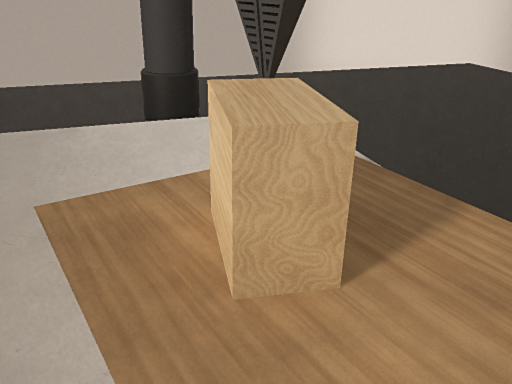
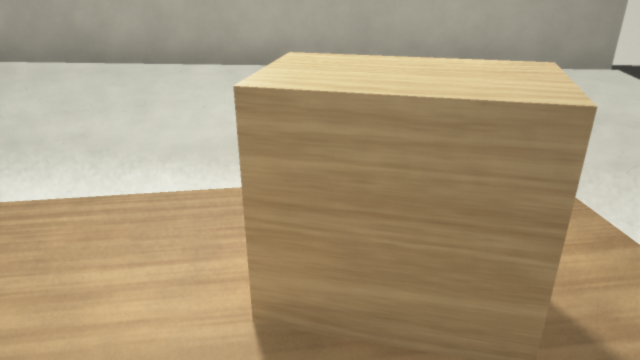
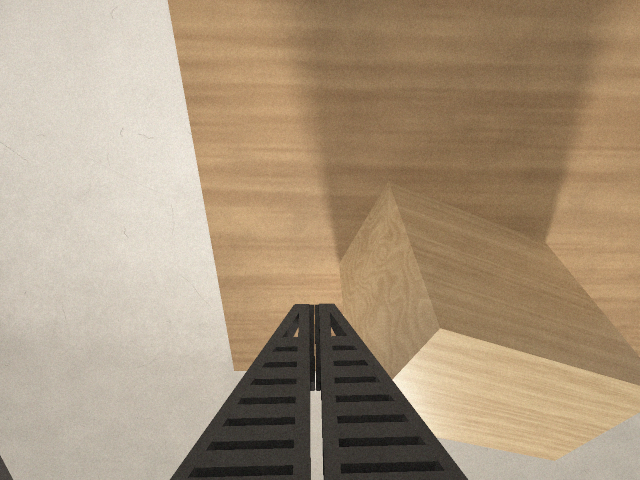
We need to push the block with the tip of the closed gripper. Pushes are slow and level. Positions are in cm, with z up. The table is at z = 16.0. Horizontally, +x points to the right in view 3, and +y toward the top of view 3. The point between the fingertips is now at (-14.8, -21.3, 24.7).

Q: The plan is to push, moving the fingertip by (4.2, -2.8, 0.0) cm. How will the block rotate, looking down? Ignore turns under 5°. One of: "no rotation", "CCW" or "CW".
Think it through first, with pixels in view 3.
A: The push goes from (314, 309) to (431, 360).
In view 3, it goes mostly right.
The center of mass is at (467, 314). Projected to the push's height, it's at (502, 392).
The push's line passes through the center of mass.
Pushing right, through the center of mass, slides it with almost no turn.
Answer: no rotation

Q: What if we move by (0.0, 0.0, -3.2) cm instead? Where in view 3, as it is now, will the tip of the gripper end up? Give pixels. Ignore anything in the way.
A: (313, 245)

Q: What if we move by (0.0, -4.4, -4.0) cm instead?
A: (313, 308)

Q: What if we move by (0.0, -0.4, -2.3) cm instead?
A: (314, 268)

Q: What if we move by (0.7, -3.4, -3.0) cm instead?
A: (329, 311)
